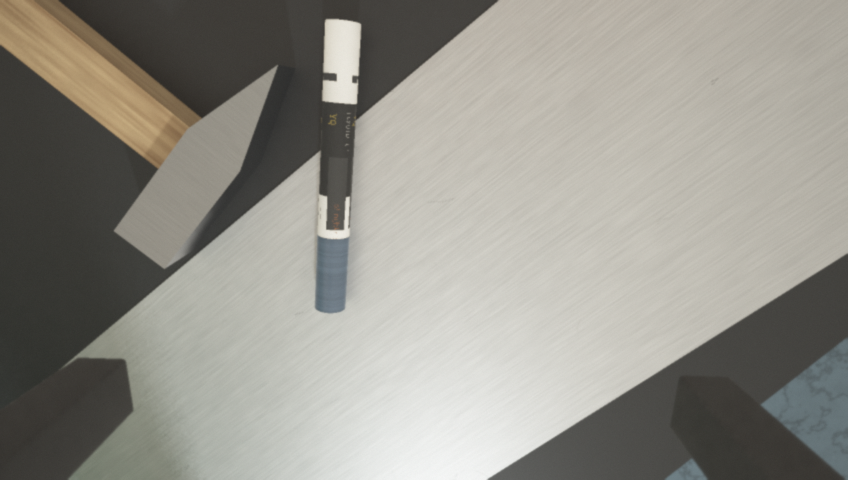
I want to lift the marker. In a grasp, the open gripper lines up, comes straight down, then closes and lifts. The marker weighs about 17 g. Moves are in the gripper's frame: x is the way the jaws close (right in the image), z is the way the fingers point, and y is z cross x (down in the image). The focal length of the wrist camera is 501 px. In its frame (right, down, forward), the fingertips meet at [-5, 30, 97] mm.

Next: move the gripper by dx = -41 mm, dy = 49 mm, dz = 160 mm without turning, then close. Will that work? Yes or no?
Yes

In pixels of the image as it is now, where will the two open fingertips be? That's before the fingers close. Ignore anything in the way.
[240, 297] and [440, 303]

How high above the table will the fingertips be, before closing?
7 mm

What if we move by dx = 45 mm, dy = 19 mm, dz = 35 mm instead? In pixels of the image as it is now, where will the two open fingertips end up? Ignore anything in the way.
[379, 382] and [771, 394]
